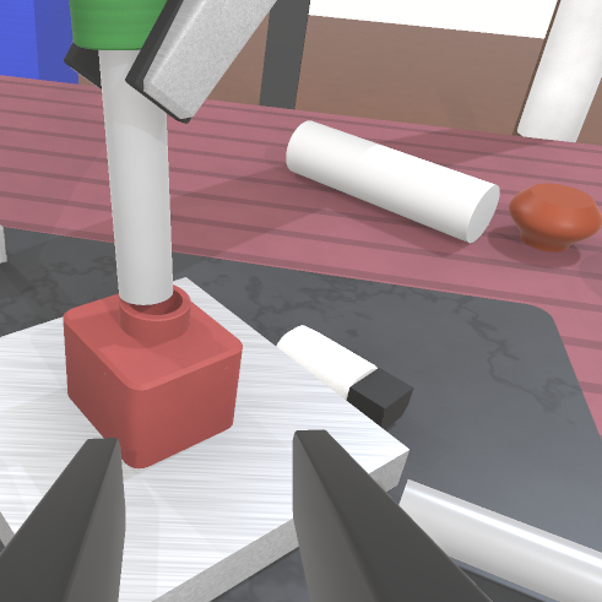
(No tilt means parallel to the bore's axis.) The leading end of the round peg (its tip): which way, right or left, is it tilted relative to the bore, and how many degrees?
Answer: Right, 4°
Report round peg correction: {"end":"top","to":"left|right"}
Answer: {"end":"top","to":"right"}
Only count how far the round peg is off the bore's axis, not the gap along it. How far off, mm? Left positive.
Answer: 3 mm
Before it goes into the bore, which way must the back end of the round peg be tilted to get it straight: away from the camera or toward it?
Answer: The back end must be tilted 5° toward the camera.
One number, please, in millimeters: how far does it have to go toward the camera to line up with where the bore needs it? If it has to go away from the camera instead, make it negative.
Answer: +2 mm
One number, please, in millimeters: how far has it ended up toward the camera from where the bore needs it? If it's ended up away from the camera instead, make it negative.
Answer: -2 mm
